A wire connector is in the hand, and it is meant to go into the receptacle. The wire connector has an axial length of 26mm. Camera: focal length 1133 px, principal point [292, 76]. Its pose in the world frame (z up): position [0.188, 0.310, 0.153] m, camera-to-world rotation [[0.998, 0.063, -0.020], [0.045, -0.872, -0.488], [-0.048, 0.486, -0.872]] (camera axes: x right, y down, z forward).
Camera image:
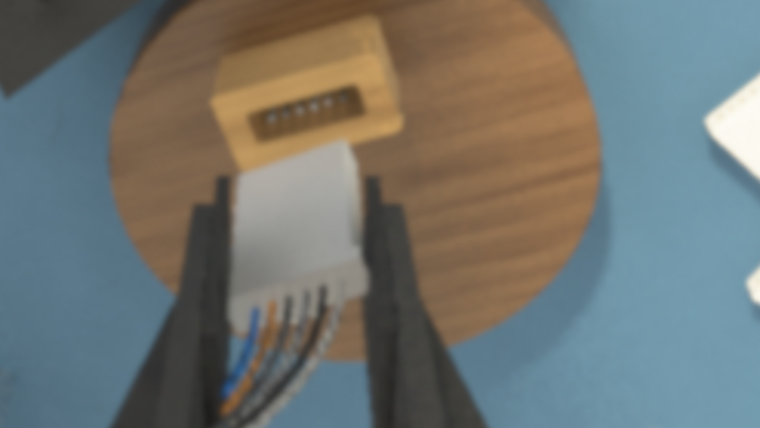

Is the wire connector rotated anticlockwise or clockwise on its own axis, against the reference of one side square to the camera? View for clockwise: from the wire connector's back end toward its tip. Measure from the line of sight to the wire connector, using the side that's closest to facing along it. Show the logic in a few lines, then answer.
Across its tip, its midline runs from [244, 188] to [351, 151]
Square to the camera, that would run from [239, 170] to [354, 169]
So it's rolled about 22° anticlockwise
Answer: anticlockwise
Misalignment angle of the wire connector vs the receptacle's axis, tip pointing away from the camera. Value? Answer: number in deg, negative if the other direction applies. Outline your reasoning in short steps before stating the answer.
Tip at [297, 169]
20 mm back along its center line: [297, 264]
If it were straight, that would be at [289, 267]
The difference has a component of 2.7 px nearer to the camera
At about 6.92 px/mm, that's 2.7 / 6.92 = 0.4 mm
Its back end leans asin(0.4 / 20) = 1° that way, so its tip points further from the camera
Answer: 1
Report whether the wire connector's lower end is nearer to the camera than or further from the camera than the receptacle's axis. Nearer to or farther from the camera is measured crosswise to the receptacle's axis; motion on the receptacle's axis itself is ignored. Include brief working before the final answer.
Tip at [297, 169], receptacle at [306, 114]
Gap along the axis ≈ 5.6 mm
Pushed straight in, it lands at [298, 146]
Its miss has a component of 32.4 px further from the camera
Scale that way ≈ 6.39 px/mm
Offset = 32.4 / 6.39 = 5.1 mm
Answer: further
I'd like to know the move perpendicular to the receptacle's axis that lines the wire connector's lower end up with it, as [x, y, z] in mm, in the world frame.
[0.8, 5.1, 0.0]
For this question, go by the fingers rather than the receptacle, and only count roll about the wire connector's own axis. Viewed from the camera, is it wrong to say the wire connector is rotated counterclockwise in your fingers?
No
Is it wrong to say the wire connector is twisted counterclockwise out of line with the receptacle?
No
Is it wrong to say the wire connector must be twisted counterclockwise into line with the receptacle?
Yes
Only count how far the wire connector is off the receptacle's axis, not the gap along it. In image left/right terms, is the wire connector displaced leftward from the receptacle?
Yes
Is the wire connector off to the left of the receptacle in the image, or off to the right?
It's off to the left.
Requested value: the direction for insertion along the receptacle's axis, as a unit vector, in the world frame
[0.00, 0.00, -1.00]
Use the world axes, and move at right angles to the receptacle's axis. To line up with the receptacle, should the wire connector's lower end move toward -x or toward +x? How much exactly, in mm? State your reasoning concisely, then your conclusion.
Move to the right ≈ 0.7 mm, along [1.00, -0.01, 0.00]
Move further from the camera ≈ -5.1 mm, along [-0.01, -1.00, 0.00]
x: 0.7 × 1.0 + -5.1 × -0.01 = 0.8 mm
Answer: 0.8 mm +x
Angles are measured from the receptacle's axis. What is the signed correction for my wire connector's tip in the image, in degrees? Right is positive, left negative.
3°
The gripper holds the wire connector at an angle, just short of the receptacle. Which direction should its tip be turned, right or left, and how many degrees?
Right, 3 degrees
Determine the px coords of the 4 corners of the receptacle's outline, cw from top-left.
[244, 114], [356, 82], [368, 114], [257, 145]
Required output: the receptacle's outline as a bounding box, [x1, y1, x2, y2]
[244, 82, 368, 145]
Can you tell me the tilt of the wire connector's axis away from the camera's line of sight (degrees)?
33
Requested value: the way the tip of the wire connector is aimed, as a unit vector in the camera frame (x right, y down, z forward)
[0.00, -0.47, 0.88]
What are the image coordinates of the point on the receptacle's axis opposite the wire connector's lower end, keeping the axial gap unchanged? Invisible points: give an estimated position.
[304, 137]
